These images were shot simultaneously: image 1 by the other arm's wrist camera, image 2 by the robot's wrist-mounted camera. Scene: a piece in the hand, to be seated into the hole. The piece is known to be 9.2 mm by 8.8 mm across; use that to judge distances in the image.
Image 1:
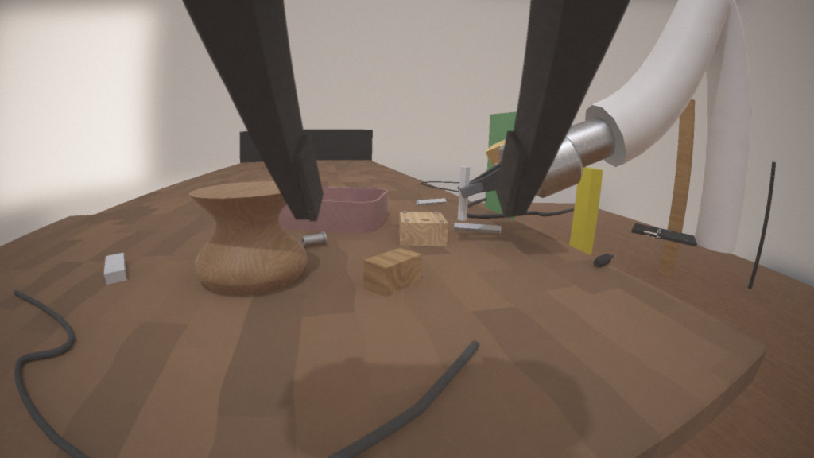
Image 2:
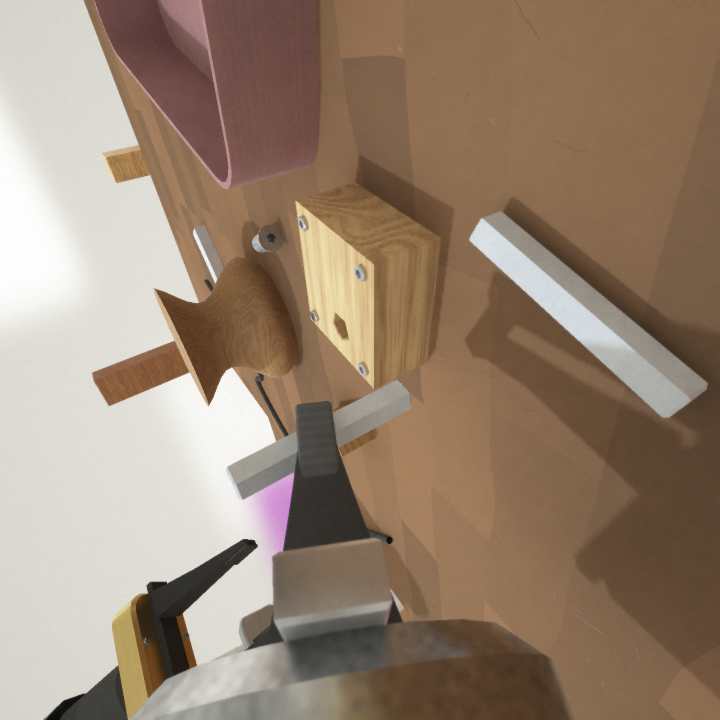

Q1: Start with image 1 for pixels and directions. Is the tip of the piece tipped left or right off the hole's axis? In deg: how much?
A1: 0 degrees

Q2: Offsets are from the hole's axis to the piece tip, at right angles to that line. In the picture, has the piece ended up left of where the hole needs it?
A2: No

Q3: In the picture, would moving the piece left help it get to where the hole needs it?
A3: Yes

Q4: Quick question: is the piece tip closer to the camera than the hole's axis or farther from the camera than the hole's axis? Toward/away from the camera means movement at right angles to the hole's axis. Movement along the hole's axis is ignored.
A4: farther

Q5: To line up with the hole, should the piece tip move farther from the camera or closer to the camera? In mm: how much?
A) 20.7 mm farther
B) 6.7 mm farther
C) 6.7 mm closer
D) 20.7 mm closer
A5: C

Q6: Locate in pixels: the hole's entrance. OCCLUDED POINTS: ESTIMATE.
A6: x=425, y=219

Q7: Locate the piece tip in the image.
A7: x=461, y=220

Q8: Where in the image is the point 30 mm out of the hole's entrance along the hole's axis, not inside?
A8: x=426, y=189

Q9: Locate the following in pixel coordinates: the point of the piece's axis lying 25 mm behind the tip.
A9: x=463, y=195

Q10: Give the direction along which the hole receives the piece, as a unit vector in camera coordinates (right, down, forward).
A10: [-0.03, 0.97, 0.25]

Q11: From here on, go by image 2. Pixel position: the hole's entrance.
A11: x=340, y=327

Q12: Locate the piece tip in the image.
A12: x=403, y=393

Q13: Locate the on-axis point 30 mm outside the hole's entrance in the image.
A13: x=260, y=362

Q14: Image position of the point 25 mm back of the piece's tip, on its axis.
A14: x=330, y=432

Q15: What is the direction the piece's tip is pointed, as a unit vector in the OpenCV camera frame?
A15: [0.84, -0.39, 0.38]

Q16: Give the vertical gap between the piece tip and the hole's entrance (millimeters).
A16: 0.2

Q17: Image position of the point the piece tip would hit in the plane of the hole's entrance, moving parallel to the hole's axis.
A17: x=404, y=393

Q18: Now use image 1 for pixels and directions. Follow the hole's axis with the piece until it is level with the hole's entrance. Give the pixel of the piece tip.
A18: x=461, y=220

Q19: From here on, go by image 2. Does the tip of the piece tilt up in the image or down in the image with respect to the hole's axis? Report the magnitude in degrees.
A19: 0 degrees
